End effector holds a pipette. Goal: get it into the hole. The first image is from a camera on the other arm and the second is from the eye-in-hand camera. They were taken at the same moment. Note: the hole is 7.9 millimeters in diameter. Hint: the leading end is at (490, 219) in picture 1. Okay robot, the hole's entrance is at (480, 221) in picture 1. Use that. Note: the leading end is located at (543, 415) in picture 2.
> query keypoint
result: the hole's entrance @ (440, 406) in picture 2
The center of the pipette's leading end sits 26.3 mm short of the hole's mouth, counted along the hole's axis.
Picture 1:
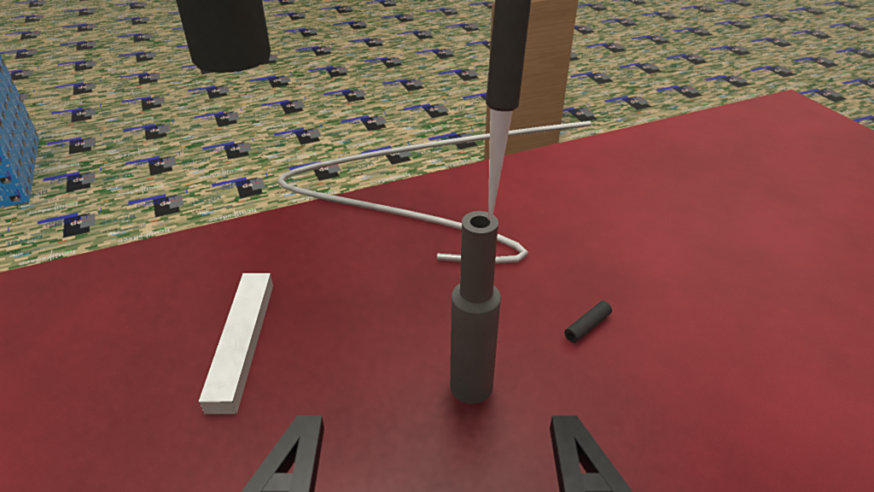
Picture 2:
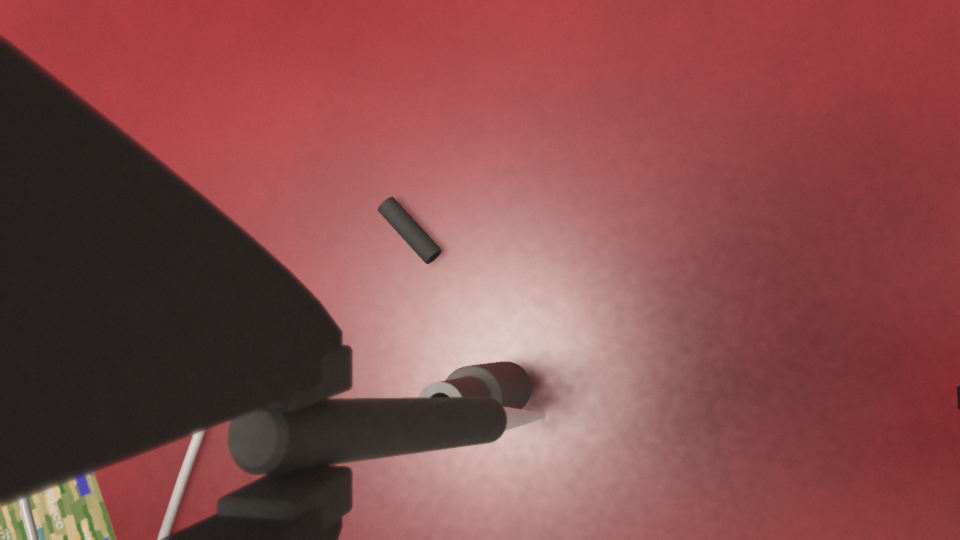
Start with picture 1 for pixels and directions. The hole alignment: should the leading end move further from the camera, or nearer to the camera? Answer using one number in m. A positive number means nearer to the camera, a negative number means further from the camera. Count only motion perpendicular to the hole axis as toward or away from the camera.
-0.033
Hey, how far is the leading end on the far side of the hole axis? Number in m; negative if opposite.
-0.033
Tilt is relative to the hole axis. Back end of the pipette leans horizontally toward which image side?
Right
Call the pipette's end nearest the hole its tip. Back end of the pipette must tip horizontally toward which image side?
Left
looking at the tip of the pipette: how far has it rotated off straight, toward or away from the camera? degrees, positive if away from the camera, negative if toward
-11°
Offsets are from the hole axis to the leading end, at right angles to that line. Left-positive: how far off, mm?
-3 mm
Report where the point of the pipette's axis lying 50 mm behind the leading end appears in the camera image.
(507, 56)
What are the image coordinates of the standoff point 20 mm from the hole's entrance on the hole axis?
(482, 177)
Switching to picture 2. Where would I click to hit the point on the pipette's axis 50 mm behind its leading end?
(458, 422)
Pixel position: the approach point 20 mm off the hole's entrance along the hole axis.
(420, 412)
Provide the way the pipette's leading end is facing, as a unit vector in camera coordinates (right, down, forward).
[0.39, 0.13, 0.91]
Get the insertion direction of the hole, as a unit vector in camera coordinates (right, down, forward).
[0.22, 0.08, 0.97]
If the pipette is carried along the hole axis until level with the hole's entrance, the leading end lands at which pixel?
(556, 407)
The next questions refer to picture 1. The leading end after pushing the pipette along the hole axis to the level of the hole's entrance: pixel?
(486, 280)
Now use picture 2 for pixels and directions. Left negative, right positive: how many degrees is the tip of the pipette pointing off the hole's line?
11°
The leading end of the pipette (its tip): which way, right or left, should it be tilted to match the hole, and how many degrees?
Left, 11°
